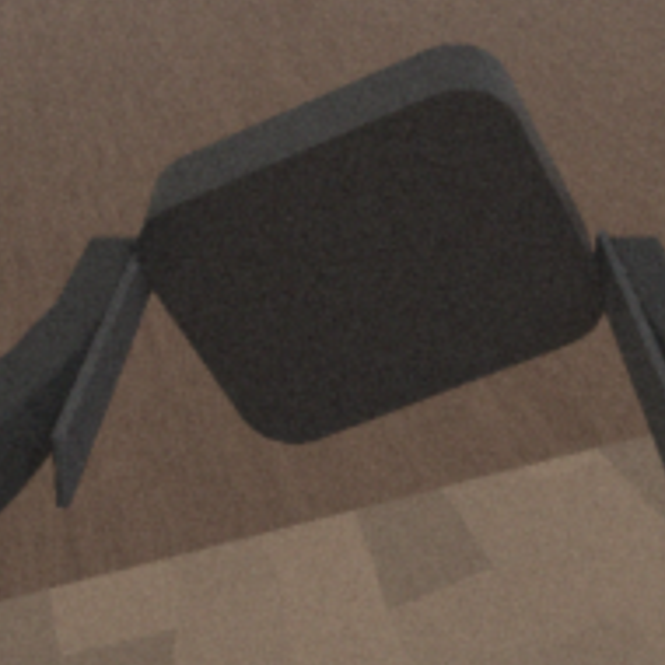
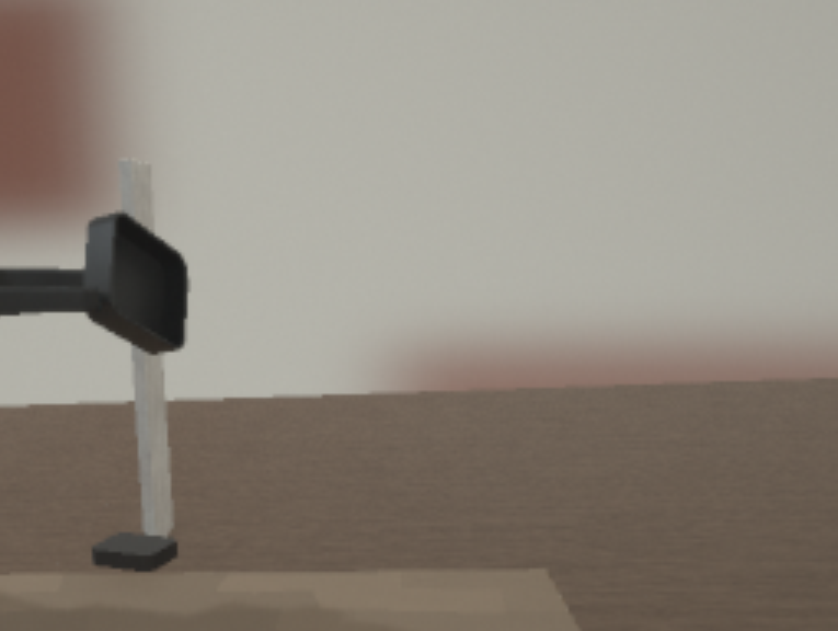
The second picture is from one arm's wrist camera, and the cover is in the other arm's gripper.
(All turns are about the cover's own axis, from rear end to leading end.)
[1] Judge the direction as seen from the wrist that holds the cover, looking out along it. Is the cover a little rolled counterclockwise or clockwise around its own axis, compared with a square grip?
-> Counterclockwise

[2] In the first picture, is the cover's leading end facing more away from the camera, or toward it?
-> Away

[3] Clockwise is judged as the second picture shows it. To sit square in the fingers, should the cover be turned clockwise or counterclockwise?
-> Counterclockwise
